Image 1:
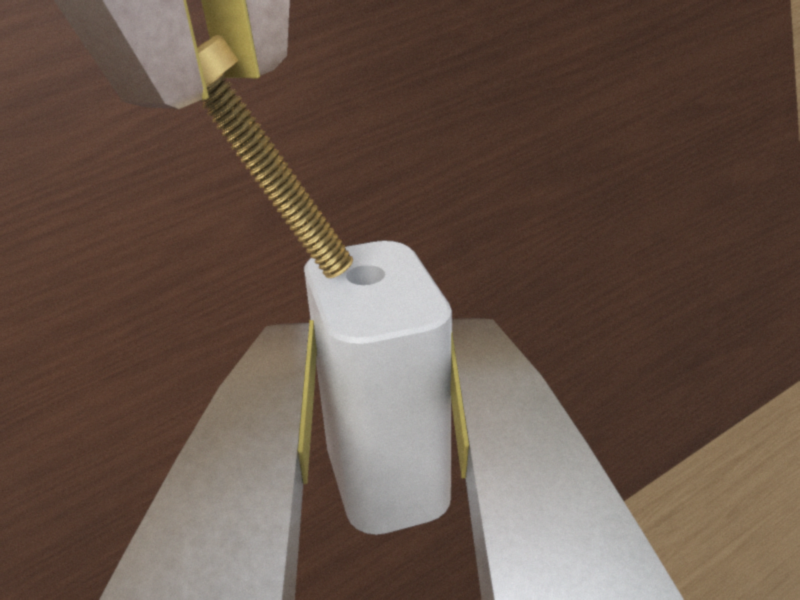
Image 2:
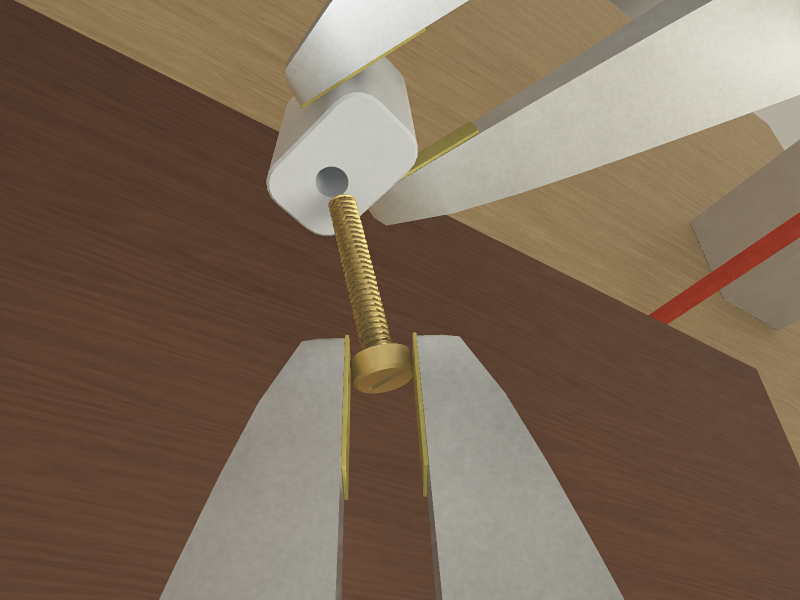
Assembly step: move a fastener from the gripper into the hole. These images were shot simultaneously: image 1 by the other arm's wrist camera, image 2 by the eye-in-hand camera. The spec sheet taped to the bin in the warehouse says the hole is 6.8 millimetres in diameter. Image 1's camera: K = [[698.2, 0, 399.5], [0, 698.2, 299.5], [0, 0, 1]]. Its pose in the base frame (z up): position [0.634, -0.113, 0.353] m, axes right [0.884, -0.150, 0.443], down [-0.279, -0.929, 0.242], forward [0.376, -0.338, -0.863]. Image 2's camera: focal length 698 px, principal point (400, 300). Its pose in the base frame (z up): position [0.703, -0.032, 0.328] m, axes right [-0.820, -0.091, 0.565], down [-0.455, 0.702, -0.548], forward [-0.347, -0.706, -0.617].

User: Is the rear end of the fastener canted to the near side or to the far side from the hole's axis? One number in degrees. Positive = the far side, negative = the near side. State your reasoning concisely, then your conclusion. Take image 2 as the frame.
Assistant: Tip at (341, 202)
30 mm back along its center line: (372, 326)
If it were straight, that would be at (338, 277)
The difference has a component of 58.4 px to the far side
At about 4.66 px/mm, that's 58.4 / 4.66 = 12.5 mm
Its rear end leans asin(12.5 / 30) = 25° that way, so its tip points to the near side
Answer: 25
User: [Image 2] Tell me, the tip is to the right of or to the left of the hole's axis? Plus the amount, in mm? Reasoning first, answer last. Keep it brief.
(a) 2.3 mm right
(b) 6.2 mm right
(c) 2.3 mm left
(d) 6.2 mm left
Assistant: Tip at (341, 202), hole at (331, 182)
Gap along the axis ≈ 1.4 mm
Pushed straight in, it lands at (342, 199)
Its miss has a component of 11.1 px right
Scale that way ≈ 4.84 px/mm
Offset = 11.1 / 4.84 = 2.3 mm
Answer: a
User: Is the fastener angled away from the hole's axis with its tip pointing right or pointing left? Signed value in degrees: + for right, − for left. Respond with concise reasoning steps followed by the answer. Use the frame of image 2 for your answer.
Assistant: Tip at (341, 202)
30 mm back along its center line: (372, 326)
If it were straight, that would be at (338, 277)
The difference has a component of 38.5 px right
At about 5.59 px/mm, that's 38.5 / 5.59 = 6.9 mm
Its rear end leans asin(6.9 / 30) = 13° that way, so its tip points left
Answer: -13
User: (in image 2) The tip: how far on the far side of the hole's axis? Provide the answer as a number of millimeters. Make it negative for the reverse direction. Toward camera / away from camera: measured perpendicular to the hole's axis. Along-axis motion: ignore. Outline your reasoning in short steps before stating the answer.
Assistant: Image 2: tip at (341, 202), hole at (331, 182)
Image 1: tip at (339, 268), hole at (365, 275)
Let g be the gap along the axis, d the offset away from image 2's camera, and s the offset to the right in image 2
s ≈ 2.3 mm
In image 2 it looks 3.9 mm out along the axis: 0.4 g + 0.92 d - 0.02 s = 3.9
In image 1 it looks 1.5 mm out along the axis: 0.86 g + 0.31 d - 0.4 s = 1.5
Solving: g = 1.5 mm, d = 3.6 mm
Answer: 3.6
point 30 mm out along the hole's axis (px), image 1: (353, 103)
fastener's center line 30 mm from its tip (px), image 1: (234, 119)
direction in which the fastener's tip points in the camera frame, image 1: [0.51, 0.75, 0.43]
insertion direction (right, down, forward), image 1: [0.04, 0.84, 0.54]
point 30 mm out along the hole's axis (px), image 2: (326, 253)
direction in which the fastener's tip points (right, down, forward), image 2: [-0.23, -0.84, 0.49]
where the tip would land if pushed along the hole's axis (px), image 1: (340, 275)
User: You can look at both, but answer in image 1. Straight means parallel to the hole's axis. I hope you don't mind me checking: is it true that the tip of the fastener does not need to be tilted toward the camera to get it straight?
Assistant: Yes
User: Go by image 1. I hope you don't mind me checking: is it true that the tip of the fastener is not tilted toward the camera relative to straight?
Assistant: No
